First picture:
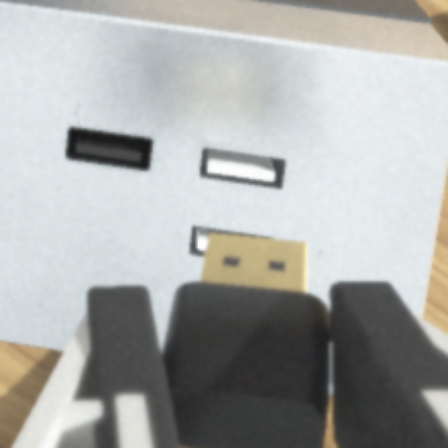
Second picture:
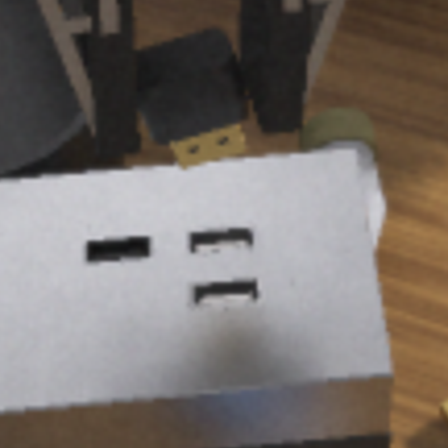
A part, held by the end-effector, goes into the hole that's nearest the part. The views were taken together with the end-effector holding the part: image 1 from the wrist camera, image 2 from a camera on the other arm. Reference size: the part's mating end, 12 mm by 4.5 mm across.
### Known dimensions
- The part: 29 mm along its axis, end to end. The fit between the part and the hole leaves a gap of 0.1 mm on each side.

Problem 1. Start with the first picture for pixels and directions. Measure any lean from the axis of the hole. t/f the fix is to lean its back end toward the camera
true

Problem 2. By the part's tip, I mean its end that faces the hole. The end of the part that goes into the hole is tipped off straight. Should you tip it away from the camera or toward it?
away

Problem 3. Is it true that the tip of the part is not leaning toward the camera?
No

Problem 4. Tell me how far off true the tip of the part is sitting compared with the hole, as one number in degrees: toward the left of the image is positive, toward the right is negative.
-9°

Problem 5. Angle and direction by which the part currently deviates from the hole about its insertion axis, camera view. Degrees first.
8° counterclockwise

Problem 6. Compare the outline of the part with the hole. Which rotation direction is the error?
Counterclockwise

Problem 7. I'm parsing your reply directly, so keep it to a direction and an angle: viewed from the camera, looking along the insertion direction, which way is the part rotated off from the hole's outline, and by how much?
counterclockwise 8°
